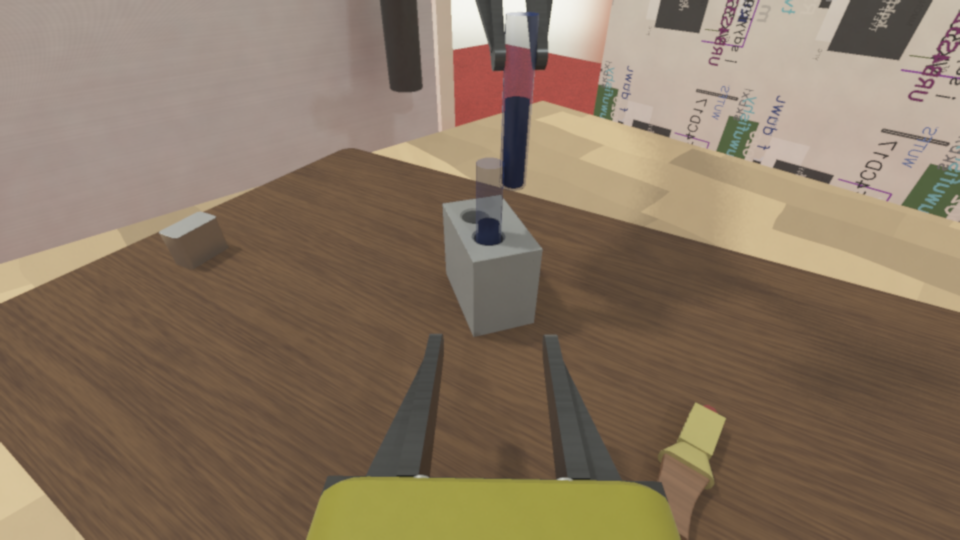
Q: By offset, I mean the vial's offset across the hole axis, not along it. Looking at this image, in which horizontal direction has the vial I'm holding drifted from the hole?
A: To the right.
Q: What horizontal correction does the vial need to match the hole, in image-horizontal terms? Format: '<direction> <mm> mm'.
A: left 20 mm
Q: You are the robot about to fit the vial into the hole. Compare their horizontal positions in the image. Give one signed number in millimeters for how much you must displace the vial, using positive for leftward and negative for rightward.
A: +20 mm
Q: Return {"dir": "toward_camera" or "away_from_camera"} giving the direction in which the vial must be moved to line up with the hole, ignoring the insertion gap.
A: {"dir": "away_from_camera"}
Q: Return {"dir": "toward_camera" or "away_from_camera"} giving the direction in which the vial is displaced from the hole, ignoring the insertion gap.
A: {"dir": "toward_camera"}
